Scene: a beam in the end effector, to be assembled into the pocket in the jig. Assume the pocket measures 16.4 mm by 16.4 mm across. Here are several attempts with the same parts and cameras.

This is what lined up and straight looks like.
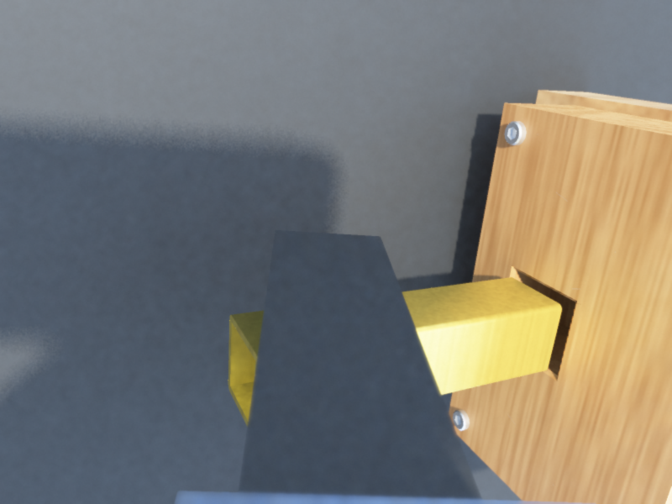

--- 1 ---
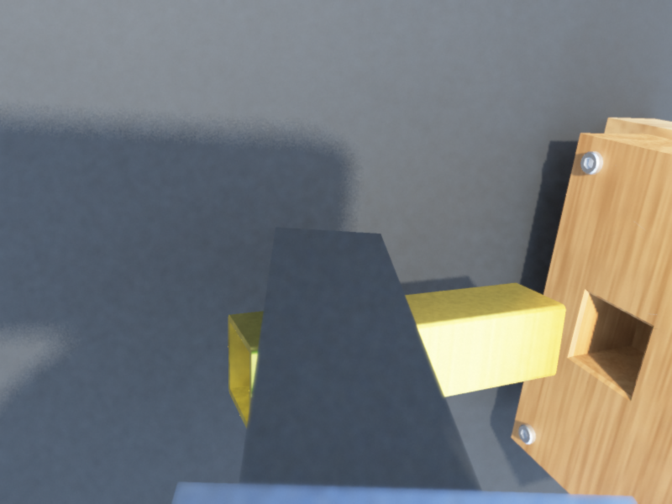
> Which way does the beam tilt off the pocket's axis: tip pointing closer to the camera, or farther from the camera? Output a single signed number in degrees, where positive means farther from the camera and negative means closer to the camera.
0
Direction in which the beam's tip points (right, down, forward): [0.92, -0.06, 0.39]

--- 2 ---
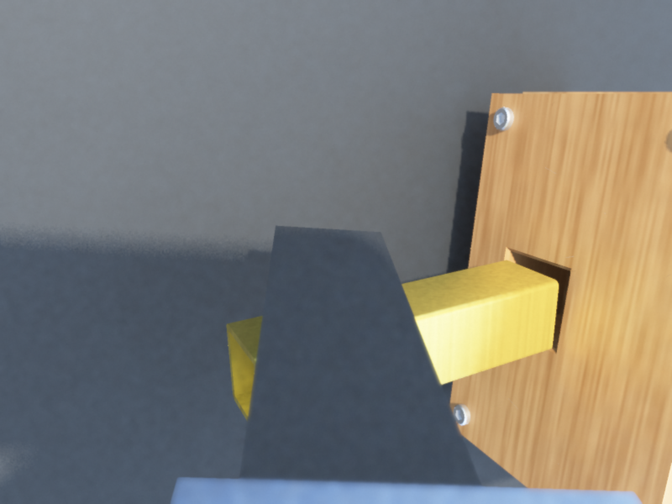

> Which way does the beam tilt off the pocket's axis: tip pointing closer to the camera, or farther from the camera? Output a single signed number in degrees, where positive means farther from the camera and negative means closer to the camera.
-3
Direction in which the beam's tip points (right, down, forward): [0.90, -0.16, 0.41]

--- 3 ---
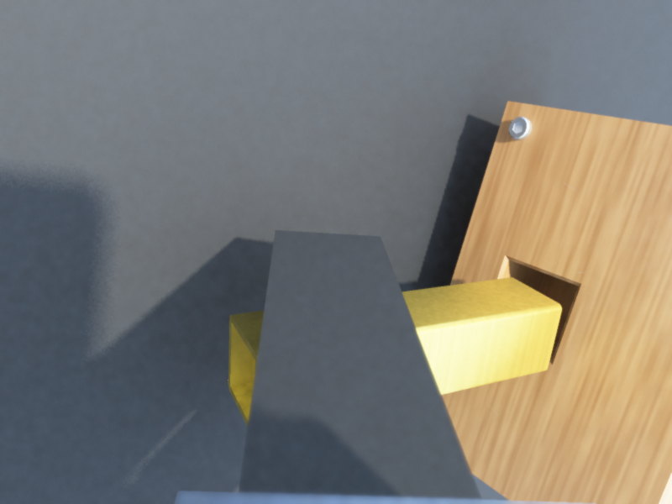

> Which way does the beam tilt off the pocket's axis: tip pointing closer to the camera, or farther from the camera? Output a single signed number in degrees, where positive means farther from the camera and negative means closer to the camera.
-19
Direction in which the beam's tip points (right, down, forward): [0.90, -0.08, 0.42]
